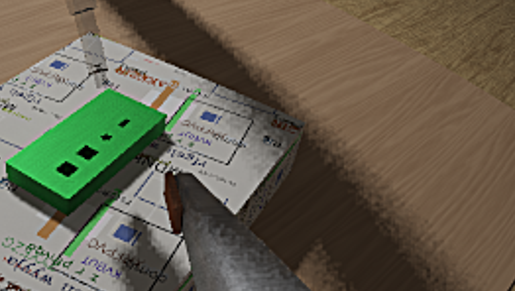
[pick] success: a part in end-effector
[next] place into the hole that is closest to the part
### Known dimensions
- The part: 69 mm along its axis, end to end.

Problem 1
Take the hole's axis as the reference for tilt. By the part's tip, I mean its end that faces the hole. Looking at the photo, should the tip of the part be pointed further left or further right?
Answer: It should be pointed further left.
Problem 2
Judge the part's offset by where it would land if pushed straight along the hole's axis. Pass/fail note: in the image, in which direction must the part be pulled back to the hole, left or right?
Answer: Right
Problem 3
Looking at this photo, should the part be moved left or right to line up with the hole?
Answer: It should be moved right.
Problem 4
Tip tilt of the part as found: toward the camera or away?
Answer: As found, the tip is tilted 17° toward the camera.
